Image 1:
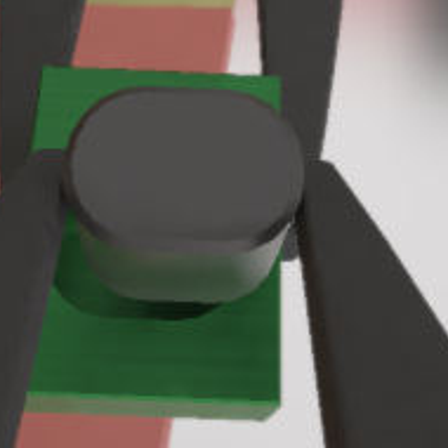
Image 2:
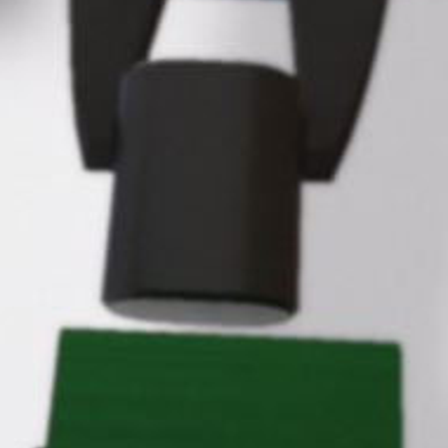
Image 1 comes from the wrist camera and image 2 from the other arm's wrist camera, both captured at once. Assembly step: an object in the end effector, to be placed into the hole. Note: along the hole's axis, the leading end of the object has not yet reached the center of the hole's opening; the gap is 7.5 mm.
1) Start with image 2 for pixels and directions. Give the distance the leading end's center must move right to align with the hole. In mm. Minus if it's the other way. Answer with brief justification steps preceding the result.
Leading end at [199, 314], hole at [233, 369]
Gap along the axis ≈ 7.5 mm
Pushed straight in, it lands at [195, 367]
Its miss has a component of 37.9 px left
Scale that way ≈ 7.04 px/mm
Offset = 37.9 / 7.04 = 5.4 mm
Answer: 5.4
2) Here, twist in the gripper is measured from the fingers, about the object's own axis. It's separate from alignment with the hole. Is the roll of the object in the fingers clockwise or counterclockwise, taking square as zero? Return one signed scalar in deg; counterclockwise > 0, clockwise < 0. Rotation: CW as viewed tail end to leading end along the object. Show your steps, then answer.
Across its leading end, its midline runs from [107, 310] to [290, 318]
Square in the fingers, that would run from [107, 310] to [290, 318]
So it's rolled about 0°
Answer: 0
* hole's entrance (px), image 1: [145, 241]
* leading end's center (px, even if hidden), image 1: [180, 230]
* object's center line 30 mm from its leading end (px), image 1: [183, 179]
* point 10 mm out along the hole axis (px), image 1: [144, 227]
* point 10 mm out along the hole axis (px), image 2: [237, 299]
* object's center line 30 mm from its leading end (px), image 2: [211, 123]
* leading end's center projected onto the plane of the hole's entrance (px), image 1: [180, 241]
